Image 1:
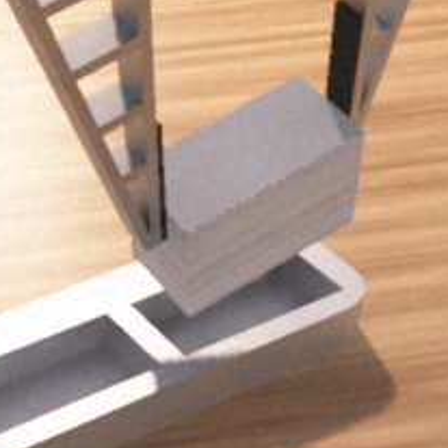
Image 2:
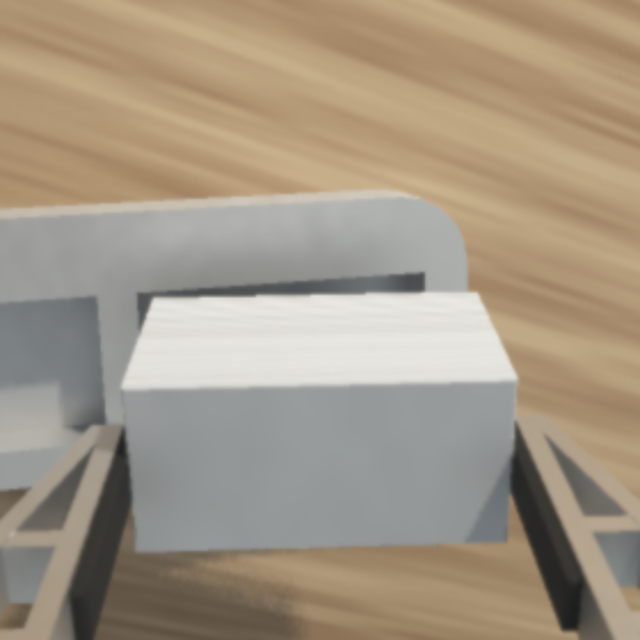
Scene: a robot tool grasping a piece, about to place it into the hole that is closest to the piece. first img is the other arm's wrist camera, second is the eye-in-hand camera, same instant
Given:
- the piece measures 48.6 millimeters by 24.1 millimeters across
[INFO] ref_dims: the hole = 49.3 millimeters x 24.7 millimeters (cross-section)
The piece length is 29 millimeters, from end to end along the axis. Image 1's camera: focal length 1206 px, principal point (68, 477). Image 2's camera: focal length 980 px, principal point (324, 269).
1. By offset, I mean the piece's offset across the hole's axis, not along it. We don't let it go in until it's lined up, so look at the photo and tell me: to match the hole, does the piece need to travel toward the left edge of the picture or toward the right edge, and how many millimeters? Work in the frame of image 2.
Toward the left edge, 1 mm
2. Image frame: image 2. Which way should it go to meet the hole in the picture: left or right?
Left
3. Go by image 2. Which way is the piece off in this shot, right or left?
It's off to the right.
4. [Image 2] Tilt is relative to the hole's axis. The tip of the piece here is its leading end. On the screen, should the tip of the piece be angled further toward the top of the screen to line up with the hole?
No
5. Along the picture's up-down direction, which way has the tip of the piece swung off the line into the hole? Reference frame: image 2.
Upward
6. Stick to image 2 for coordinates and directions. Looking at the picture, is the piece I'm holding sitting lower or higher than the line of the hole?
higher
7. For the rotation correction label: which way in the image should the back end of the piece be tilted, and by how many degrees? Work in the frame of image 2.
Right, 11.3°
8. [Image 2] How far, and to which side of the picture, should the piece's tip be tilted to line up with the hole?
11.3° to the left
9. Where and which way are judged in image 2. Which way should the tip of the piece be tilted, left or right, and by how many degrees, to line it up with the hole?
Left, 11.3 degrees
